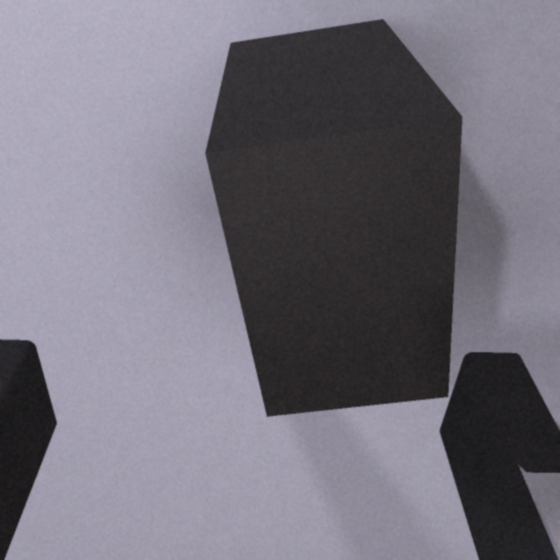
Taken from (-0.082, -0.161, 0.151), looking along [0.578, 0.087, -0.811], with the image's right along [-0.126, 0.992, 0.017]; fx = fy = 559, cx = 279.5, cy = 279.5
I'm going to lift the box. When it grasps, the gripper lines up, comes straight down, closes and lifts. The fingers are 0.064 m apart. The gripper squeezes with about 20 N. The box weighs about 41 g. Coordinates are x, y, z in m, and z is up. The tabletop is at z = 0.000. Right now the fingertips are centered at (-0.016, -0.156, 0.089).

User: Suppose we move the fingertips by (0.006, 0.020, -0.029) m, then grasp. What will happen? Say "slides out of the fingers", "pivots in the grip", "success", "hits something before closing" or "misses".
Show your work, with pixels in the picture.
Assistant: Open fingertips: (194, 308) and (496, 317)
Their height above the table: 0.059 m
Way in: clear.
The fingers overlap it by 0.011 m from their tips.
Width at the pads: 0.042 m
Once gripped, the pads press on it about 10° from head-on.
Weight: about 41 g
Center of mass: (329, 203), 0.013 m horizontally from the middle of where it's gripped
The pads can hold that.
Answer: success
